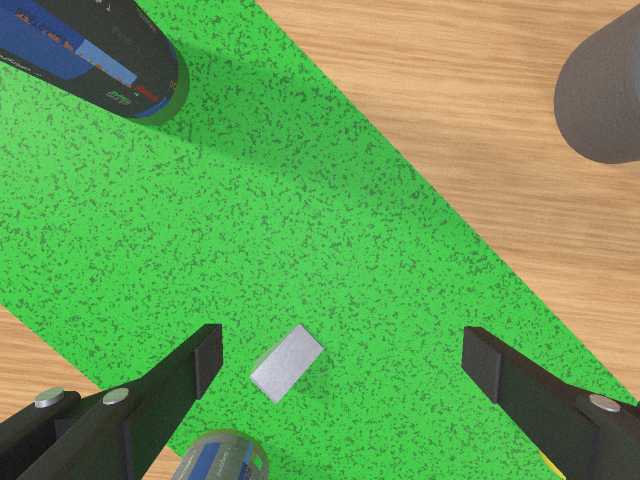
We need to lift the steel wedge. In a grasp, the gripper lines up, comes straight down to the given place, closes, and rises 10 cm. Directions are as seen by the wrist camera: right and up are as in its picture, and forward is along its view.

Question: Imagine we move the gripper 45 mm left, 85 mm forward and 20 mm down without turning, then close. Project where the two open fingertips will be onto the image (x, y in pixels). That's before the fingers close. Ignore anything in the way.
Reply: (205, 324) and (335, 326)

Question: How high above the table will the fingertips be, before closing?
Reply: 19 mm

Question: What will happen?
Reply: The fingers miss it, and close on air.

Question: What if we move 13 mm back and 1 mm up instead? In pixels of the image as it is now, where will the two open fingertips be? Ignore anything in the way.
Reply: (208, 355) and (483, 359)

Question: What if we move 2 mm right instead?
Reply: (228, 344) and (467, 346)
